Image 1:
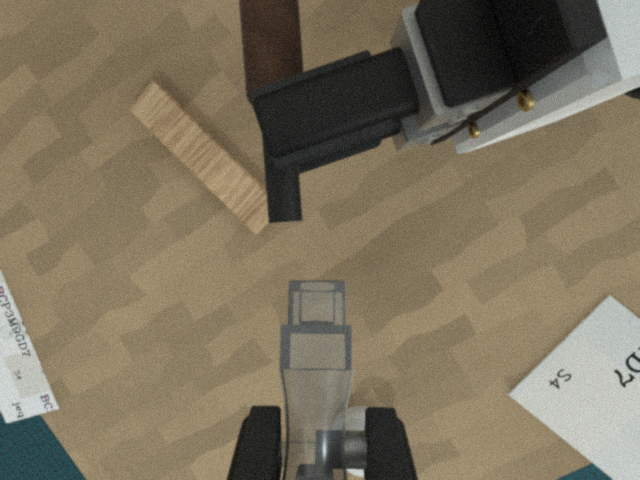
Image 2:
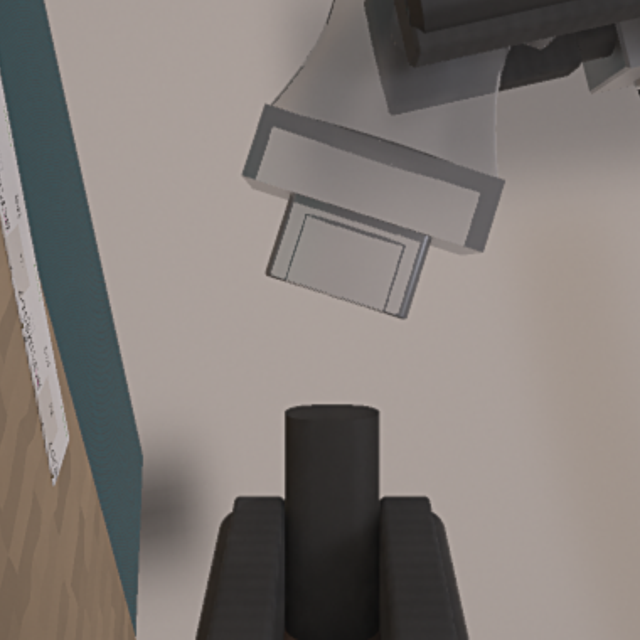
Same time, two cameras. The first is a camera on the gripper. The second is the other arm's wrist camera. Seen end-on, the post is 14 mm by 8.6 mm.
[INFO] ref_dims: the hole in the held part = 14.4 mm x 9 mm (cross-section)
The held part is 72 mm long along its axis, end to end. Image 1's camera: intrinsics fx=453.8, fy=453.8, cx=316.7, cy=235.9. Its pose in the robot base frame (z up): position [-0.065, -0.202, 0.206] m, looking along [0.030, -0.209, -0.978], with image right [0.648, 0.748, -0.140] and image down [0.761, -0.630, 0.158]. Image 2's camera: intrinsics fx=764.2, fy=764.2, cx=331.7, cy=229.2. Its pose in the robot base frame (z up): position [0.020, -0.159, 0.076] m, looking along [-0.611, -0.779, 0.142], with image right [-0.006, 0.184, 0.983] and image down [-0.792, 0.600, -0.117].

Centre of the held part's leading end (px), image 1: x=317, y=286
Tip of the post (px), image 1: x=286, y=221
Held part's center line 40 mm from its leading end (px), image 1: x=315, y=451
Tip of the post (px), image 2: x=332, y=411
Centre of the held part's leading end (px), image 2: x=334, y=296
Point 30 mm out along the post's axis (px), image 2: x=332, y=207
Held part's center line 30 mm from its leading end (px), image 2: x=400, y=90
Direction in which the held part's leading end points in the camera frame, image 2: [-0.30, 0.95, -0.06]
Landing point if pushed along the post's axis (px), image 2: x=334, y=425
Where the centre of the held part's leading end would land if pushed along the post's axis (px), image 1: x=312, y=219
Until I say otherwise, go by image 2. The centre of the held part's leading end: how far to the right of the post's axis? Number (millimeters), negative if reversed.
+0.3
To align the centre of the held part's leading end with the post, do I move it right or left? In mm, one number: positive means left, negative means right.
+0.3
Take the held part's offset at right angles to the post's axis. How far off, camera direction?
7.0 mm too close to the camera.
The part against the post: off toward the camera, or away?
toward the camera
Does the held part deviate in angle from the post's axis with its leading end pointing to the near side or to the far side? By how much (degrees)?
Near side, 5°
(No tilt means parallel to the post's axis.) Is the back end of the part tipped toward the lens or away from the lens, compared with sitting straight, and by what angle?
Away from the lens, 5°
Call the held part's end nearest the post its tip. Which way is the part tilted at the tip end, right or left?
Left
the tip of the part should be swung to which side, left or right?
right
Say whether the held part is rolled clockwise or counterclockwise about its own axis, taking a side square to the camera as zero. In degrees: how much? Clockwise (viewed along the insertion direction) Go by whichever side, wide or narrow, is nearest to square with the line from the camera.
Counterclockwise, 1°
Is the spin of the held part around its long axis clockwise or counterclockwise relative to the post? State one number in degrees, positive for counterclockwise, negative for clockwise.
0
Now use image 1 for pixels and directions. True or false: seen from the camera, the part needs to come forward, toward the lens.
False
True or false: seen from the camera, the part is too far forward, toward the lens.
True
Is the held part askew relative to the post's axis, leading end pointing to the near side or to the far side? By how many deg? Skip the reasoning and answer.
Far side, 18°
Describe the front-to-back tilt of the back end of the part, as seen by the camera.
Leaning toward the camera
